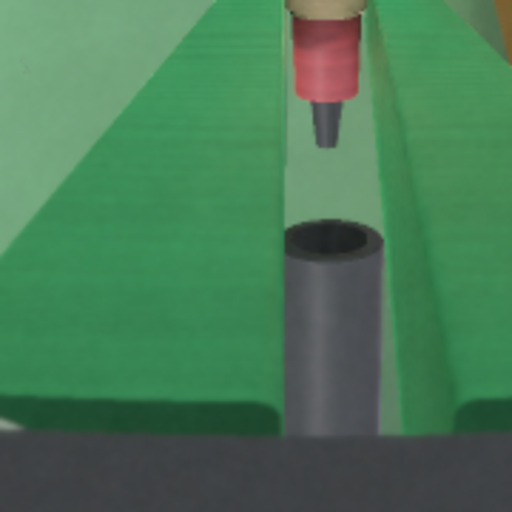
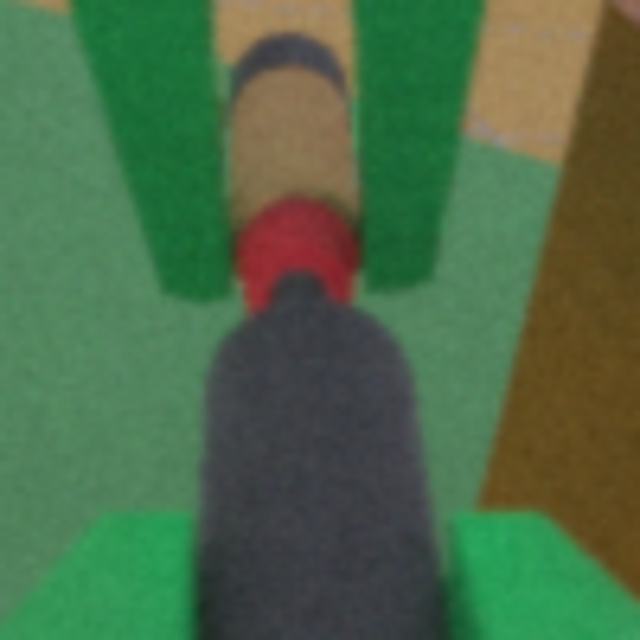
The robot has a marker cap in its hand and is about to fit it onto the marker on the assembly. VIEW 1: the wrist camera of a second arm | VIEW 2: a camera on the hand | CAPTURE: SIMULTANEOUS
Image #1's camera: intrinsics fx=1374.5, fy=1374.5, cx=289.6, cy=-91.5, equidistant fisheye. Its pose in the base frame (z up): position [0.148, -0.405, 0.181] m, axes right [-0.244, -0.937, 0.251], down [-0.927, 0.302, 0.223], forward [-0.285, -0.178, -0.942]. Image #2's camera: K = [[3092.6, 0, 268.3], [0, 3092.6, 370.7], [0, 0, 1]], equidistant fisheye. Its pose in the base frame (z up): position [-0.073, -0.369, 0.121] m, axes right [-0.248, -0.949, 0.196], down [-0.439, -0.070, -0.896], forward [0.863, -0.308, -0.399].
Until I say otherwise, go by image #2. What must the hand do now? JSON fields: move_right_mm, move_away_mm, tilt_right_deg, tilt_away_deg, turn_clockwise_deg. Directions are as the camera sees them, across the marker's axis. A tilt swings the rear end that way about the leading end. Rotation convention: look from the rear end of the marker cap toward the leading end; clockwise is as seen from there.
{"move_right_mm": -0.3, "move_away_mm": -0.1, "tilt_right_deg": 0, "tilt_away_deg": 0, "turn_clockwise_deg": 0}
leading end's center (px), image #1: [329, 238]
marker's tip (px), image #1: [326, 145]
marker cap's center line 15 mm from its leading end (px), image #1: [329, 359]
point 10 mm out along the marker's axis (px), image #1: [327, 231]
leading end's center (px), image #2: [309, 395]
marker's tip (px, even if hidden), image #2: [300, 328]
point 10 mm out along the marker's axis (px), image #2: [303, 388]
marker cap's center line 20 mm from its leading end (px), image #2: [316, 539]
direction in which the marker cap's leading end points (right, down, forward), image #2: [-0.01, -0.34, 0.94]
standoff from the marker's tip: 0.0109 m
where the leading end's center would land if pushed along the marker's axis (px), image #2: [305, 330]
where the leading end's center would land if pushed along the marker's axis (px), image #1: [329, 144]
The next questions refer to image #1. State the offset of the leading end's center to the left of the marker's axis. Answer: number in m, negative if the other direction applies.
-0.0003
